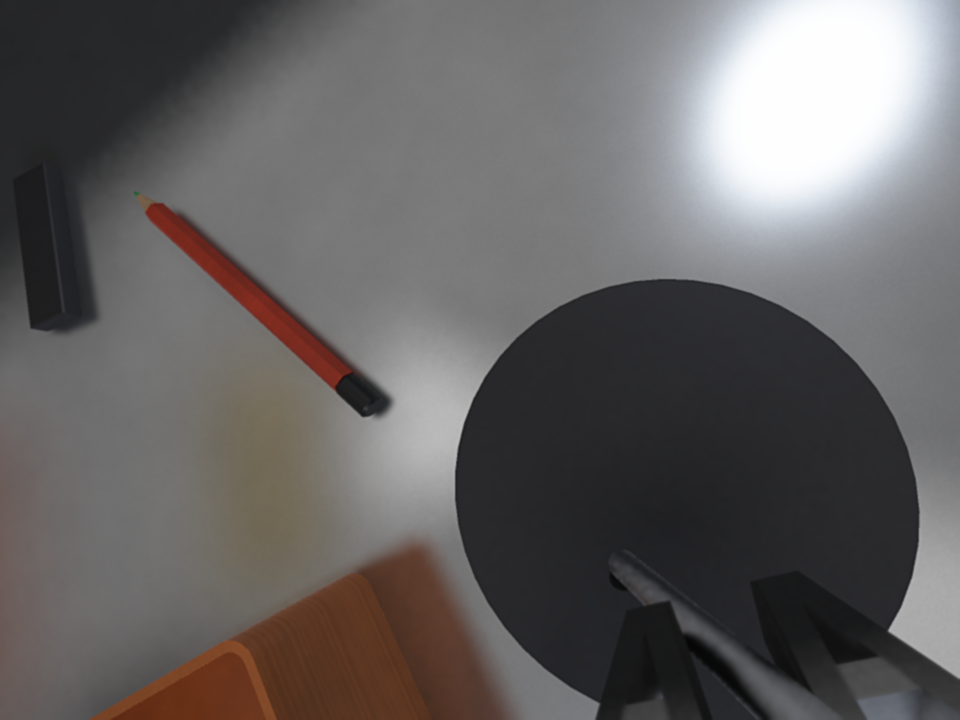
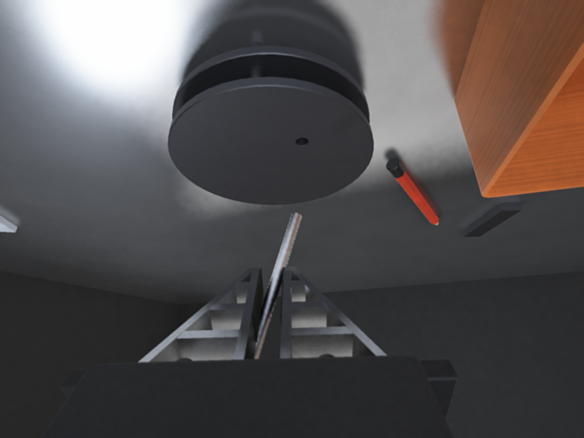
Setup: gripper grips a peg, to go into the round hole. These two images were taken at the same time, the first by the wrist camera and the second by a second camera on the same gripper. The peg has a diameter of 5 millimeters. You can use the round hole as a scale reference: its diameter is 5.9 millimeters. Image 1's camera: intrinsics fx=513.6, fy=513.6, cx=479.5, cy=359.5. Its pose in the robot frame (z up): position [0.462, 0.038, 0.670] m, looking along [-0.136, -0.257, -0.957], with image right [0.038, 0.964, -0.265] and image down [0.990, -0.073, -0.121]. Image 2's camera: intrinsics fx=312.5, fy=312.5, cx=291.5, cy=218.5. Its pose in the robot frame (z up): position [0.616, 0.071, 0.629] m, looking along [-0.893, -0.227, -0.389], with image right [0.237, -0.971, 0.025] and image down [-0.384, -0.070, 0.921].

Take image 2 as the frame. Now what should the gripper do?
Swing the peg's tail end 17° right and 7° farther from the camera, pivoting on its tip. Move the peg 3.9 mm right and 10.8 mm closer to the camera. Then slide it straight in.

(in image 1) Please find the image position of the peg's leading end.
(622, 563)

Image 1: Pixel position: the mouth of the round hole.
(622, 577)

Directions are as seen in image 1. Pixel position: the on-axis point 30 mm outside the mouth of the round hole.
(622, 624)

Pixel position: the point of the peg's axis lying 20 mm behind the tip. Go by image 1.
(668, 604)

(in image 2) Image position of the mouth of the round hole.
(302, 142)

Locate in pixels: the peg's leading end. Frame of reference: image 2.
(296, 215)

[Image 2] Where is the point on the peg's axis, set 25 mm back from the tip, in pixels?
(281, 264)

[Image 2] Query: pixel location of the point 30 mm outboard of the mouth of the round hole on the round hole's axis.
(304, 198)

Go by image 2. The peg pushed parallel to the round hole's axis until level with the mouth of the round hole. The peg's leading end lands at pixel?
(294, 155)

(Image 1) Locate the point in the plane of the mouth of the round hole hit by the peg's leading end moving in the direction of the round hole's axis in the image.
(622, 528)

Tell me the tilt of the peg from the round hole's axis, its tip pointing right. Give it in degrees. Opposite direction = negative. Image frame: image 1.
-18
